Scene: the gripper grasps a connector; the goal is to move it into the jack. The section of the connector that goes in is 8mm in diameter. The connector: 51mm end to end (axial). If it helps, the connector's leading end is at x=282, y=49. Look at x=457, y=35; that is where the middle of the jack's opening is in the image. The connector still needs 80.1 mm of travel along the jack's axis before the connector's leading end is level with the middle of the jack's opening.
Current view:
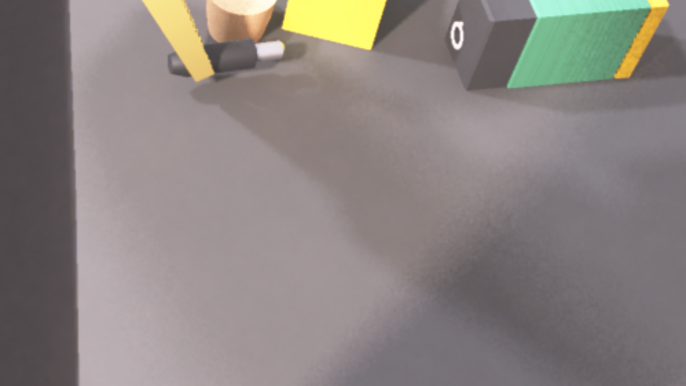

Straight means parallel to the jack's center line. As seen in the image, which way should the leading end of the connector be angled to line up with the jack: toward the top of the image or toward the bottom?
bottom
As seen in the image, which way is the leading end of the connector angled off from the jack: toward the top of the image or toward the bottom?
top
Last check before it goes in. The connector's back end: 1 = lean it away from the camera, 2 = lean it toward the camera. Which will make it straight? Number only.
1
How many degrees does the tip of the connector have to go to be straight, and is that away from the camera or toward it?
3°, toward the camera
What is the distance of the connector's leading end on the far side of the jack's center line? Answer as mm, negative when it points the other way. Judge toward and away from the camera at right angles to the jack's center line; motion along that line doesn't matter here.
-1.1
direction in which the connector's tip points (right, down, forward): [0.98, -0.15, 0.14]
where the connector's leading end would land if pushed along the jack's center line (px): x=458, y=33
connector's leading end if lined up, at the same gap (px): x=281, y=51
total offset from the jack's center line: 1.3 mm
